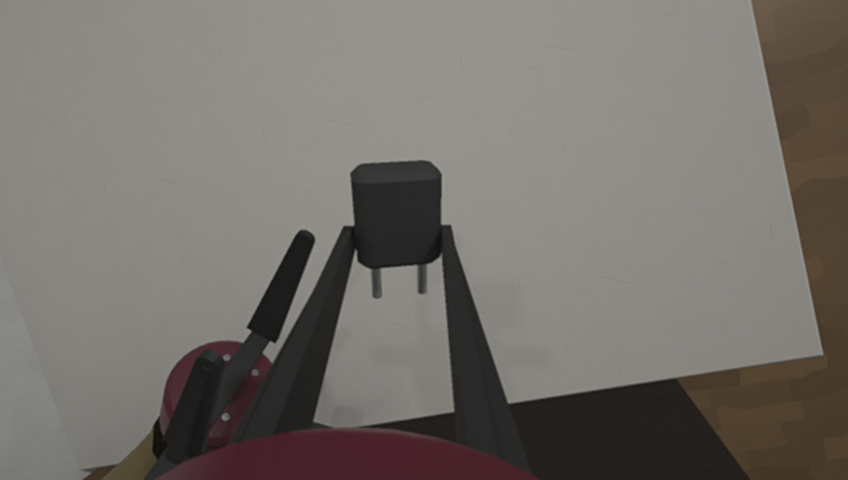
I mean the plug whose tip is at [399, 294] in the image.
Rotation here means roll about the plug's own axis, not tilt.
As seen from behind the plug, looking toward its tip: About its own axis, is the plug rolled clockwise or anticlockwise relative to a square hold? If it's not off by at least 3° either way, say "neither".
Anticlockwise
